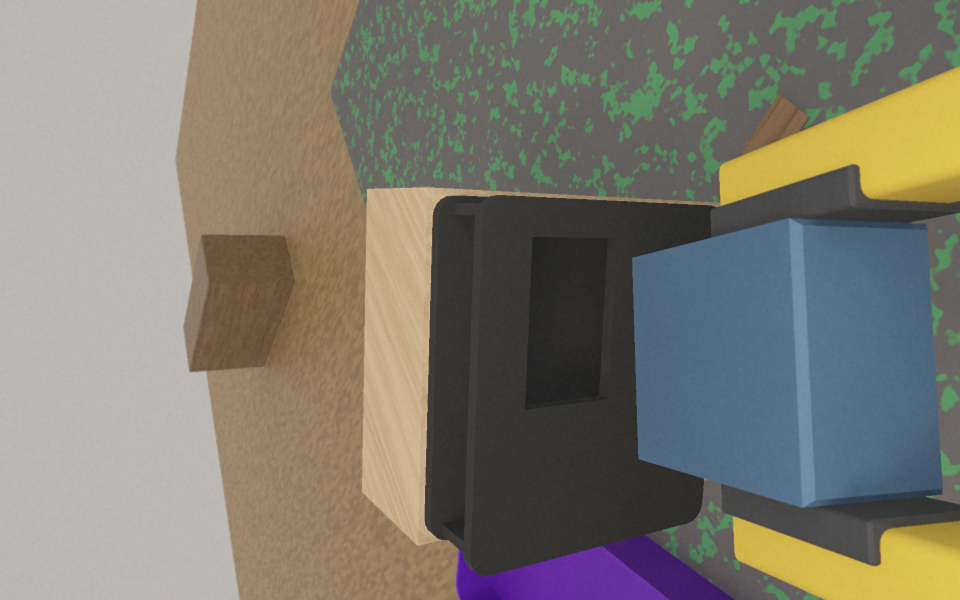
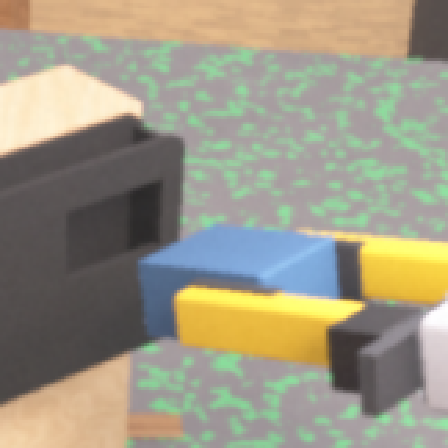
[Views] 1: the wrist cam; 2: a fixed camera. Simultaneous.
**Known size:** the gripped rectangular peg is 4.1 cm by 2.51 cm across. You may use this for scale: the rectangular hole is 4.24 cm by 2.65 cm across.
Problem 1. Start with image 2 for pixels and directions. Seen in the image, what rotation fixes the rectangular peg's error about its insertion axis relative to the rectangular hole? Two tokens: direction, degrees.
anticlockwise 1.6

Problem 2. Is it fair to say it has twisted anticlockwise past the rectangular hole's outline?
No

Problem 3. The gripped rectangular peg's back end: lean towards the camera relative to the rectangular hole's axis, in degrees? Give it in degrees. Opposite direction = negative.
0.0

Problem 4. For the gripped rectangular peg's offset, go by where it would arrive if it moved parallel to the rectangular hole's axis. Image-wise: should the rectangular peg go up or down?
Up

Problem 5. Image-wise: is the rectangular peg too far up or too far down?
Too far down

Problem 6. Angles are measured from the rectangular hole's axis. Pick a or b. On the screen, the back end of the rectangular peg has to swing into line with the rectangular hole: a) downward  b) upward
a

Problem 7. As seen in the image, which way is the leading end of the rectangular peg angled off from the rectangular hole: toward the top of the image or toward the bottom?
bottom

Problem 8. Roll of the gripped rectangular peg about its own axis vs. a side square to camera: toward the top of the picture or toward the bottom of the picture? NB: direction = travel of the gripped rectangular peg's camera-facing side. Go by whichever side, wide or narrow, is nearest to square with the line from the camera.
down
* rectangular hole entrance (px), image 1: (572, 322)
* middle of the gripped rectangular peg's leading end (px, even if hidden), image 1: (685, 356)
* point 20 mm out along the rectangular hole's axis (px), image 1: (626, 335)
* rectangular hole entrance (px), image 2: (114, 229)
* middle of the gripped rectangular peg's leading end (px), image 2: (178, 278)
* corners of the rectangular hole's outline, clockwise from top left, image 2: (67, 212), (163, 177), (159, 246), (65, 282)
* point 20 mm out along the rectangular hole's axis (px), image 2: (153, 251)
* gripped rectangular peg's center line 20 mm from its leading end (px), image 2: (227, 284)
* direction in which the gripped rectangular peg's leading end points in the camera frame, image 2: [-0.73, -0.16, 0.66]
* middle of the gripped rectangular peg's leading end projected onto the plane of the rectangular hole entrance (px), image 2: (109, 238)
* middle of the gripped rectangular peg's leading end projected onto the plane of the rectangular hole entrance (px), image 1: (580, 329)

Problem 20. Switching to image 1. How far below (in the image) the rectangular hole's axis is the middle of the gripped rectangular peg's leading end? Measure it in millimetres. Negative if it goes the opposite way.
1

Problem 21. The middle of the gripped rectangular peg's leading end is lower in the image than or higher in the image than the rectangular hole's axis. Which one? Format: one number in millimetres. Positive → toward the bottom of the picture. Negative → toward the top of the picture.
1

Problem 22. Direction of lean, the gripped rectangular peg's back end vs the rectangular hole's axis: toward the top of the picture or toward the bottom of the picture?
up

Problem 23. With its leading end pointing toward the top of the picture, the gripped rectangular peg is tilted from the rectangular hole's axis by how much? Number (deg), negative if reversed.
-7.4

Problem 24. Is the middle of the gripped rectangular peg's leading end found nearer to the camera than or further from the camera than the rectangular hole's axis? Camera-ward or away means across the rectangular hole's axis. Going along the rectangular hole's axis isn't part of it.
further

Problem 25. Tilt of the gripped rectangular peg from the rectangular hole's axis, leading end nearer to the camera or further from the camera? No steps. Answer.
further

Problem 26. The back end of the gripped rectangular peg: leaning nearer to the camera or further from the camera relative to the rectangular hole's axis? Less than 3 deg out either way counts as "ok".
nearer
